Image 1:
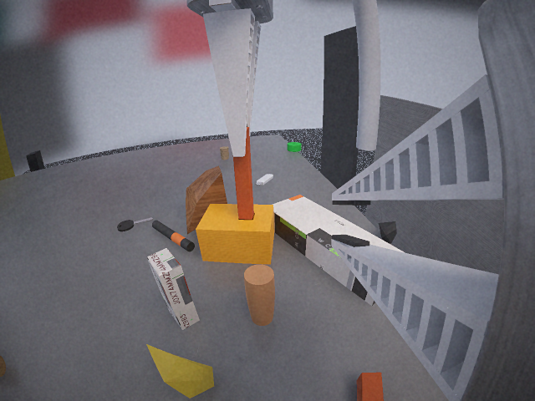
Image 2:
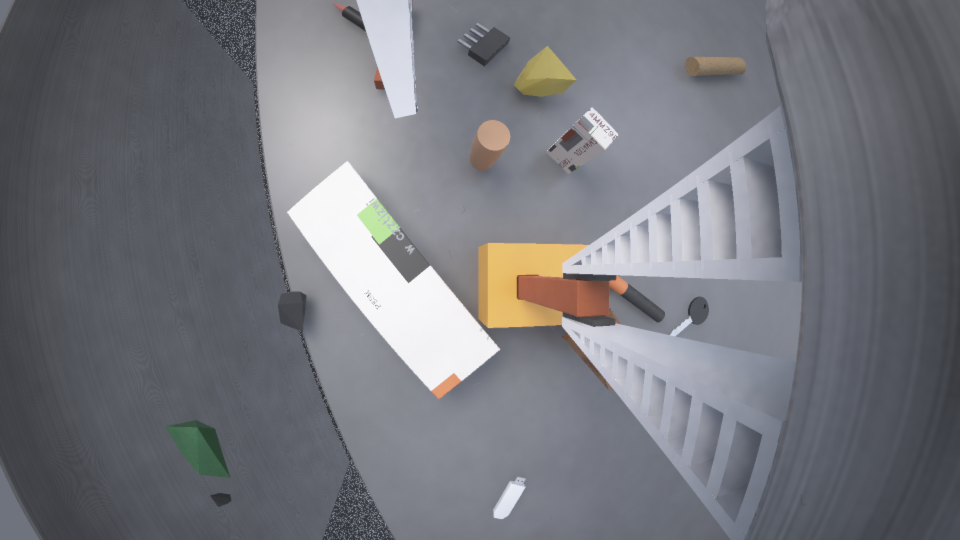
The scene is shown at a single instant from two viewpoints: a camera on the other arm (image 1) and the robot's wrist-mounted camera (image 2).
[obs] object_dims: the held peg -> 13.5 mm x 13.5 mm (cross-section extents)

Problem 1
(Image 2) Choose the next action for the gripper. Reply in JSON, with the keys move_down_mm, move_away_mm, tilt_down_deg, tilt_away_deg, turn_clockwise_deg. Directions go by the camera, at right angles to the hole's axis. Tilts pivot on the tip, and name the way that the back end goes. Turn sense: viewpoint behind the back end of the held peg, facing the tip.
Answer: {"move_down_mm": 0.1, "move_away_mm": -0.2, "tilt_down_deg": 0, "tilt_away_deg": 0, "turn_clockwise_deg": 0}

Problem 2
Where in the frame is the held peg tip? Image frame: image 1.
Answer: x=246, y=215

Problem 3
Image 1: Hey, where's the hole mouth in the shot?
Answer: x=246, y=215

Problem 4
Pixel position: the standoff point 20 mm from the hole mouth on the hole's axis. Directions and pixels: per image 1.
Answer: x=245, y=197

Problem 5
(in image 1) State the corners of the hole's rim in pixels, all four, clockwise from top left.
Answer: x=240, y=212, x=254, y=212, x=252, y=219, x=238, y=219

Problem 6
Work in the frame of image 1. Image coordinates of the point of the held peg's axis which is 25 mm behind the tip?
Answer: x=244, y=192

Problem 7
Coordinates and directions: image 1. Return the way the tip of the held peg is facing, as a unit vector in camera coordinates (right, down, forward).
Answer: [0.02, 0.88, 0.47]

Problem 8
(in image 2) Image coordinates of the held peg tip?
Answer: x=529, y=287

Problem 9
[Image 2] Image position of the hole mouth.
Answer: x=528, y=287

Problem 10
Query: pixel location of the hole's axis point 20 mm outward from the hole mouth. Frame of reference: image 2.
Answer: x=538, y=289

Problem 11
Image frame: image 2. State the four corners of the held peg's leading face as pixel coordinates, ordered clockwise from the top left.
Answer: x=518, y=276, x=539, y=276, x=539, y=298, x=518, y=298

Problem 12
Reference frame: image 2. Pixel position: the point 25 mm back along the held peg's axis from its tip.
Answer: x=542, y=289

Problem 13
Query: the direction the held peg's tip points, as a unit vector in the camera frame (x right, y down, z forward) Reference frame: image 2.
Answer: [-0.15, 0.00, 0.99]

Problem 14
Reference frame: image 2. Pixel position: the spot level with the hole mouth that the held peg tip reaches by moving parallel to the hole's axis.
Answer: x=529, y=287

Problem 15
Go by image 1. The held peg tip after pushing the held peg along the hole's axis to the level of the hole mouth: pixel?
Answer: x=246, y=215
